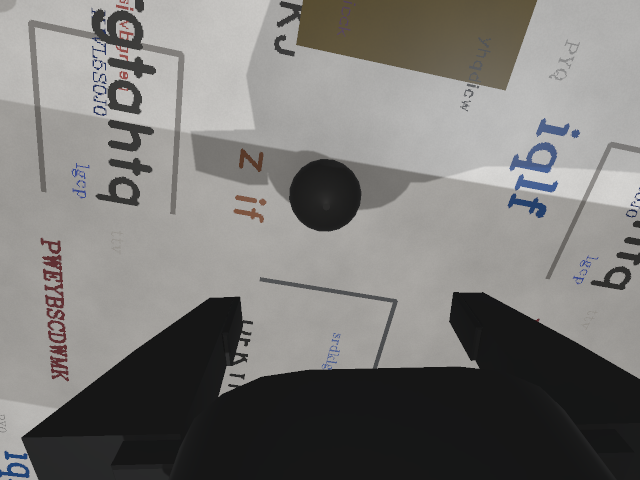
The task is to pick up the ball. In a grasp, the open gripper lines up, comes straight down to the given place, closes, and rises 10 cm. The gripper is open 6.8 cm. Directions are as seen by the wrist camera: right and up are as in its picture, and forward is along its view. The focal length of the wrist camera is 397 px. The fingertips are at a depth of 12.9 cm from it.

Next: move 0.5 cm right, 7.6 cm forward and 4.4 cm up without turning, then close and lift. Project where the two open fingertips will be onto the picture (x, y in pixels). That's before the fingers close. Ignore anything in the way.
(279, 200) and (411, 197)

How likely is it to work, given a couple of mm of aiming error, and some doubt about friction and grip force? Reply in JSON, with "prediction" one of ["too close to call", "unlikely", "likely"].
{"prediction": "likely"}
